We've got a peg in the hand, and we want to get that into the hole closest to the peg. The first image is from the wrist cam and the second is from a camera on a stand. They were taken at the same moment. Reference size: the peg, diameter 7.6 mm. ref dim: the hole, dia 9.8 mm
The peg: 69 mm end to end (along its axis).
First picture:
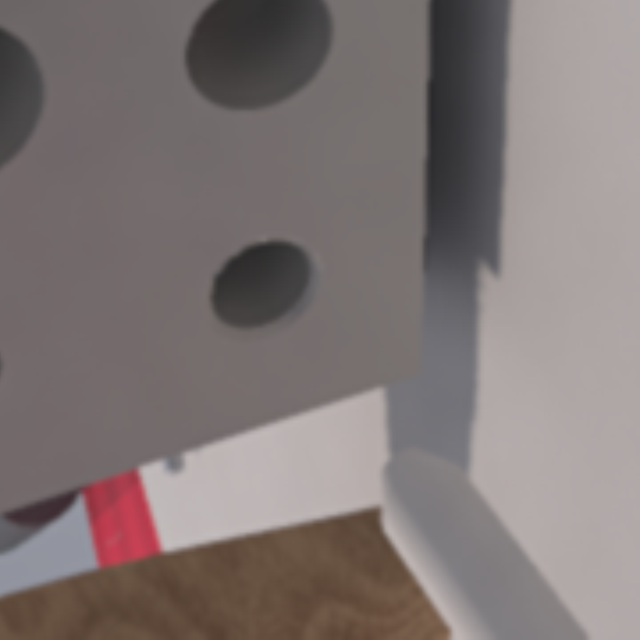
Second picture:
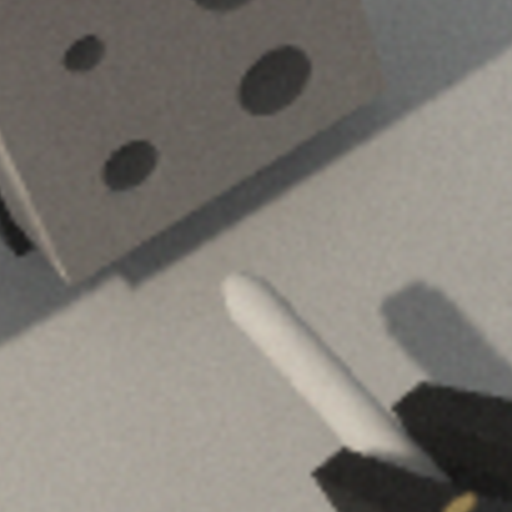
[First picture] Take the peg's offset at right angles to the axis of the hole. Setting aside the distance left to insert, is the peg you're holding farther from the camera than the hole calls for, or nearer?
Farther
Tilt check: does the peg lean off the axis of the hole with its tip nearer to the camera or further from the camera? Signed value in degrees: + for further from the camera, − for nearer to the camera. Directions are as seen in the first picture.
-0.8
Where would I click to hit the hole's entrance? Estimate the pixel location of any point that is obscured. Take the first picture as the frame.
(264, 288)
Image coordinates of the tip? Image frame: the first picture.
(402, 470)
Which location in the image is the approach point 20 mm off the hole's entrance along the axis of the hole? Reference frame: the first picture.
(340, 406)
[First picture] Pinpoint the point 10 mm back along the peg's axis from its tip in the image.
(454, 542)
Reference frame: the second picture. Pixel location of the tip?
(234, 282)
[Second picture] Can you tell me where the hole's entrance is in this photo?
(132, 168)
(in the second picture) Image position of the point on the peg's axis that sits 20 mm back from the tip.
(305, 360)
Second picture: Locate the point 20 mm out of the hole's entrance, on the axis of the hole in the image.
(197, 238)
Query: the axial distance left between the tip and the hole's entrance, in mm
30.4 mm
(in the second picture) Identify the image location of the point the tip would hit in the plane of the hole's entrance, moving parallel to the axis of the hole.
(135, 174)
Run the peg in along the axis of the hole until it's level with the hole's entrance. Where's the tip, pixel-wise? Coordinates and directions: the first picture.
(280, 284)
